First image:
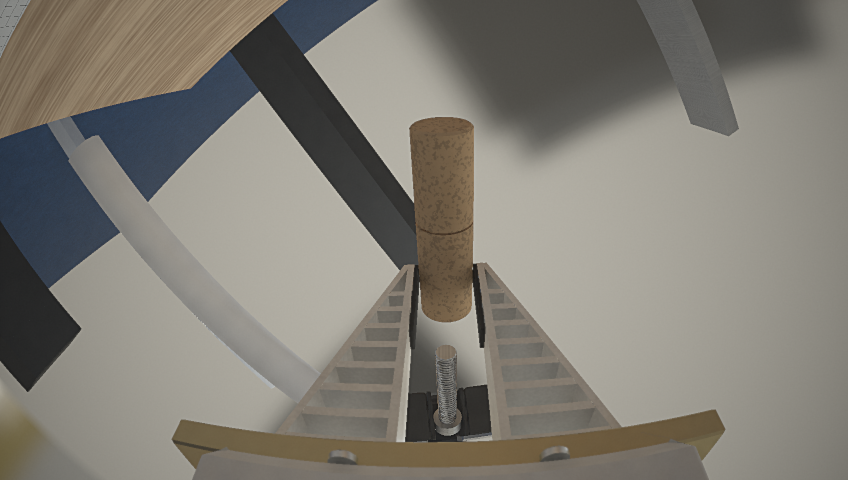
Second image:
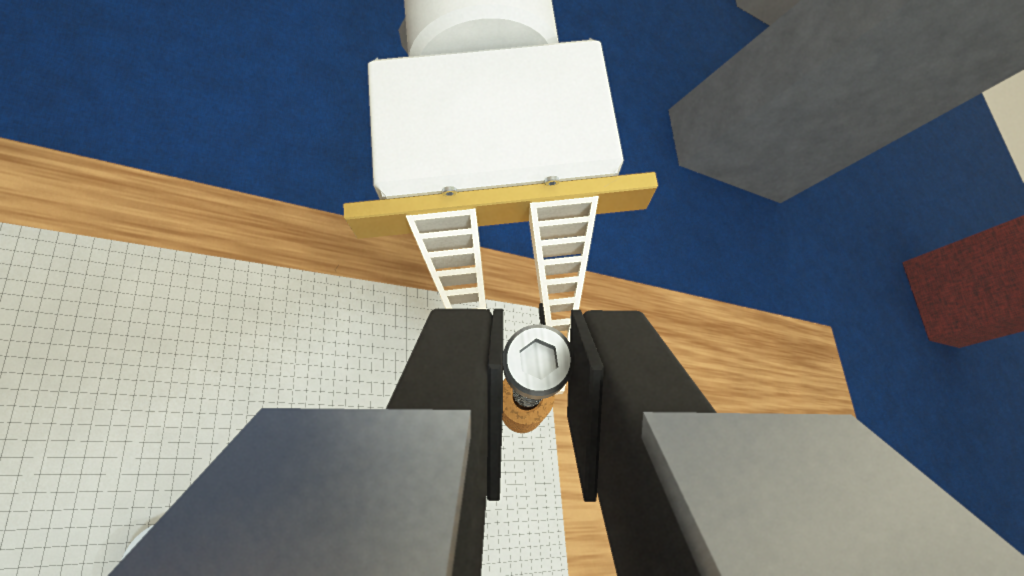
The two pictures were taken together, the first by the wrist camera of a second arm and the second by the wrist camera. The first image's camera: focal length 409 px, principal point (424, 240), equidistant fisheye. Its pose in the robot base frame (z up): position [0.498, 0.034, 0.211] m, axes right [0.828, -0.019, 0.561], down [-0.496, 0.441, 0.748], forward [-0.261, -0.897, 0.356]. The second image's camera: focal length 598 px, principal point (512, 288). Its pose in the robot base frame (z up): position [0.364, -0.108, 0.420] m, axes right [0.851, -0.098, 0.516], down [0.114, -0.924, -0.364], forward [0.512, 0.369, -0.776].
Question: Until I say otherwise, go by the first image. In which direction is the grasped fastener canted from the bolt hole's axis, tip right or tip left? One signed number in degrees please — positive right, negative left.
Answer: -0.2
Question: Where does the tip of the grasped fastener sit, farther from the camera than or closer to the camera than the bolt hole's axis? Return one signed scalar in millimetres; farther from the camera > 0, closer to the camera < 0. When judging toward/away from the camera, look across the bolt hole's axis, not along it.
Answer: +1
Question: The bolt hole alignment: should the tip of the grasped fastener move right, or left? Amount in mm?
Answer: 1 mm right
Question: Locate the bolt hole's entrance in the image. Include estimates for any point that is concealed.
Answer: (446, 305)
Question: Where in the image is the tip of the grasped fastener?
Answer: (445, 351)
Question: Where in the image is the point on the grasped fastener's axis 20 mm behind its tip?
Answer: (446, 385)
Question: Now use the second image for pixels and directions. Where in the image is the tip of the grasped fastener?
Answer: (528, 391)
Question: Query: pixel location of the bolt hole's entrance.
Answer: (526, 395)
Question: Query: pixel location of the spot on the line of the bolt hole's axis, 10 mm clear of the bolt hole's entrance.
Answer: (527, 391)
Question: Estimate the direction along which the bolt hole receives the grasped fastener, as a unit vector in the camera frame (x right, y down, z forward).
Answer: [-0.01, 0.28, 0.96]
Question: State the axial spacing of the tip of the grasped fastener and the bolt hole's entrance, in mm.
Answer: 24
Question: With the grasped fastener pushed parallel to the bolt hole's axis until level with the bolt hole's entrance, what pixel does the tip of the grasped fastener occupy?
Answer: (525, 400)
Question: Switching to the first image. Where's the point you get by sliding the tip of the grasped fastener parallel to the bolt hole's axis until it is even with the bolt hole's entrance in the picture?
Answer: (444, 302)
